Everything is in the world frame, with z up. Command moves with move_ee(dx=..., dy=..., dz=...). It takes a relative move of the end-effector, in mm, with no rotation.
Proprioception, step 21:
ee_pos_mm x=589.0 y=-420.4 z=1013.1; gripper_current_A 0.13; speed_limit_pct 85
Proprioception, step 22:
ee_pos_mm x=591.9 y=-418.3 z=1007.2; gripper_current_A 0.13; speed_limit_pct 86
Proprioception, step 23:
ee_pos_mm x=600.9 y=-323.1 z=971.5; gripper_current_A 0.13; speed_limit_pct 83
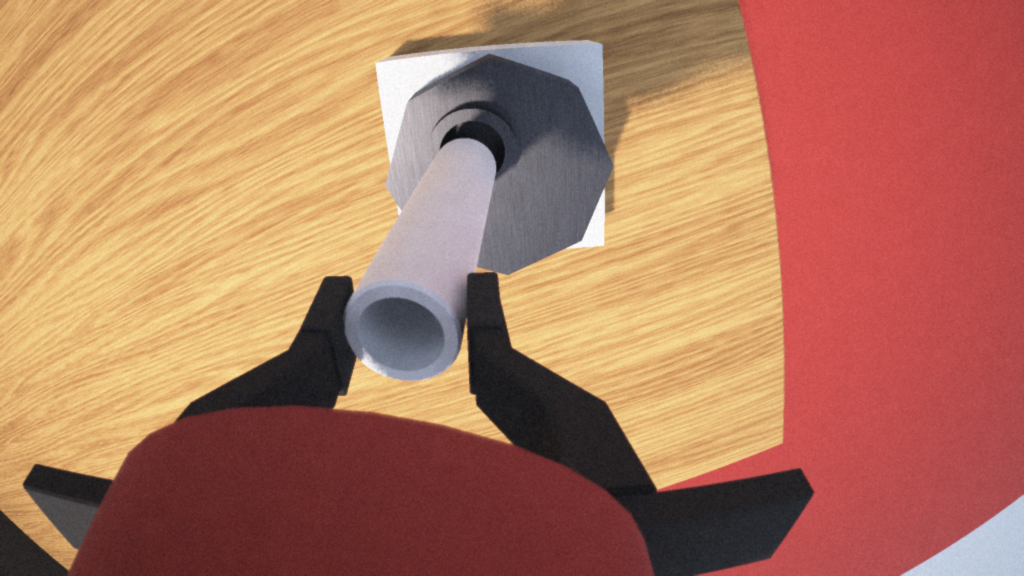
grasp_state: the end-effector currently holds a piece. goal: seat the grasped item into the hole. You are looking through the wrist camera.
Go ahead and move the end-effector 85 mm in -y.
move_ee(dx=0.0, dy=-85.0, dz=0.0)

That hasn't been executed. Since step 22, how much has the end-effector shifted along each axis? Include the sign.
x=9.0 y=95.2 z=-35.7
